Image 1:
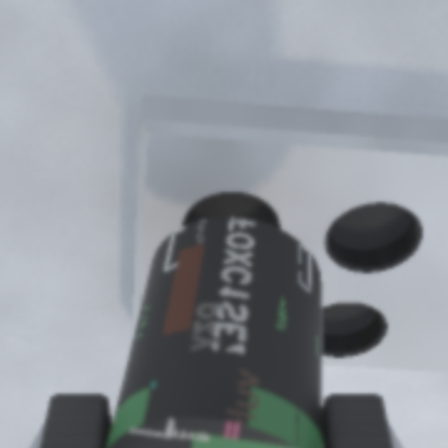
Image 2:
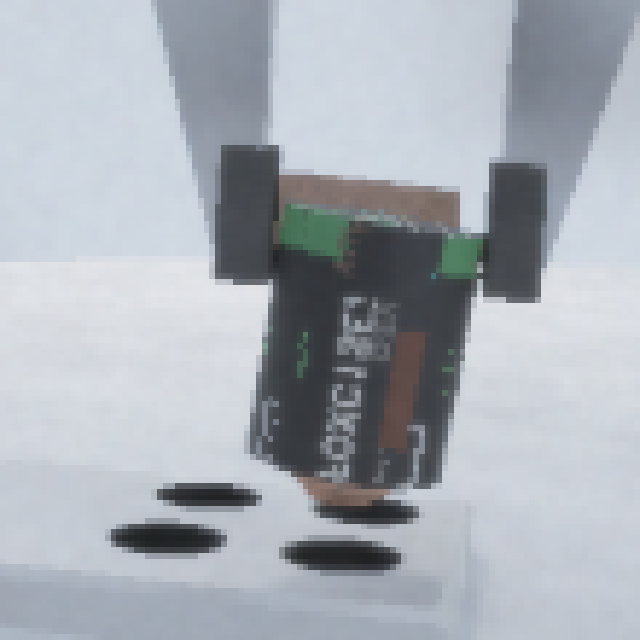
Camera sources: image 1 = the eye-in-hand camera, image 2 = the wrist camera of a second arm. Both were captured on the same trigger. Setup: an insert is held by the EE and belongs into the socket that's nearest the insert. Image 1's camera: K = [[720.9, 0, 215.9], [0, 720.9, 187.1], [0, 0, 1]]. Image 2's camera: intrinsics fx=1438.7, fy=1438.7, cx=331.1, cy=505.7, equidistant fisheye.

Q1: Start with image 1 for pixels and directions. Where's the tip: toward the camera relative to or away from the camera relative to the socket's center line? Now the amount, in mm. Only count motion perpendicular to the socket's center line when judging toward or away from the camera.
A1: Toward, 2.4 mm
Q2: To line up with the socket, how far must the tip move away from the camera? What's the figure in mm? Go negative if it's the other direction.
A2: 2.4
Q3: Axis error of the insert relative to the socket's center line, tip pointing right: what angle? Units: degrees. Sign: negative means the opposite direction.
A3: 6
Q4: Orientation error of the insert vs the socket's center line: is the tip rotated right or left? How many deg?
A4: Right, 6°
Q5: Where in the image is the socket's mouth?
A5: (231, 229)
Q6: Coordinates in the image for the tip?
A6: (238, 256)
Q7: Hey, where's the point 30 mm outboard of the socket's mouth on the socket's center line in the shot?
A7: (233, 338)
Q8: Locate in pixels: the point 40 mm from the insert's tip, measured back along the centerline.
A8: (217, 430)
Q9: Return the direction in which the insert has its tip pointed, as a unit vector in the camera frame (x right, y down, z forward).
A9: [0.11, -0.64, 0.76]
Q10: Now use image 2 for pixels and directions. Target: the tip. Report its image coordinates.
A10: (337, 498)
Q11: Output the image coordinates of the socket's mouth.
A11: (342, 555)
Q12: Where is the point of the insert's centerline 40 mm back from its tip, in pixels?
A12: (376, 269)
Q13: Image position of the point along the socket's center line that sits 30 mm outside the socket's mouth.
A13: (352, 387)
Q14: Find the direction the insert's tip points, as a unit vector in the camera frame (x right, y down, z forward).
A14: [-0.16, 0.95, 0.26]
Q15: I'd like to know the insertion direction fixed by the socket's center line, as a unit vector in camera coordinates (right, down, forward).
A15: [-0.06, 0.96, 0.26]
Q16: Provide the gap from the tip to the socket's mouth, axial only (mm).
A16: 10.9 mm
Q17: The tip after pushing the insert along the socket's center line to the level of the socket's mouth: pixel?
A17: (334, 558)
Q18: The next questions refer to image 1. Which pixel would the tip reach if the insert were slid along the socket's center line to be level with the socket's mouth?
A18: (236, 221)
